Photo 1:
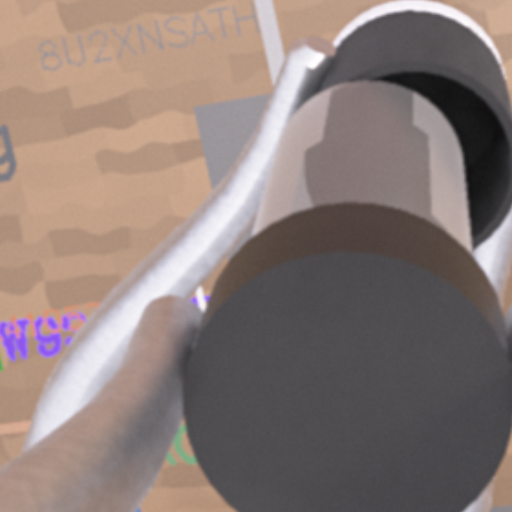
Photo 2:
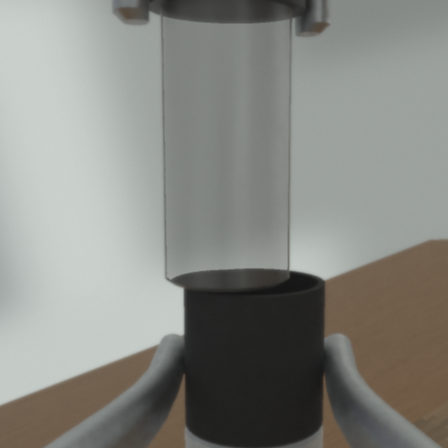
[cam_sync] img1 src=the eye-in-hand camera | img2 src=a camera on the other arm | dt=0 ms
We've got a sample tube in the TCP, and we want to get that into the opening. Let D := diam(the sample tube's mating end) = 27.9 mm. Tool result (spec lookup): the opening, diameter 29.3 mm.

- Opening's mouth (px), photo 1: (413, 166)
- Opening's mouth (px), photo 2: (254, 281)
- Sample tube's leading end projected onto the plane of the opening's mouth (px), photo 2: (227, 283)
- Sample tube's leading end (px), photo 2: (227, 279)
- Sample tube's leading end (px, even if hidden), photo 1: (368, 170)
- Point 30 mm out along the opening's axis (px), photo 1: (413, 243)
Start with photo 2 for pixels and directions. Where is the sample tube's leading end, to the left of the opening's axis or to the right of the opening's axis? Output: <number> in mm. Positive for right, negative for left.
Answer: -6.1
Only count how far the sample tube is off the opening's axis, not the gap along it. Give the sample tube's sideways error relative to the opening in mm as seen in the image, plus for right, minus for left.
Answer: -6.1 mm
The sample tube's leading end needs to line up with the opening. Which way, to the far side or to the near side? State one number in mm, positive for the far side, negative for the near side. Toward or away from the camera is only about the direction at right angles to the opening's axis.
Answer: 2.4
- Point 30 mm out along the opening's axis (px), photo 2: (255, 148)
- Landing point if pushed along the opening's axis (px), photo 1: (368, 168)
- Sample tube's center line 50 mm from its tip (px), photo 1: (356, 313)
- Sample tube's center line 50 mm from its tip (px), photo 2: (226, 50)
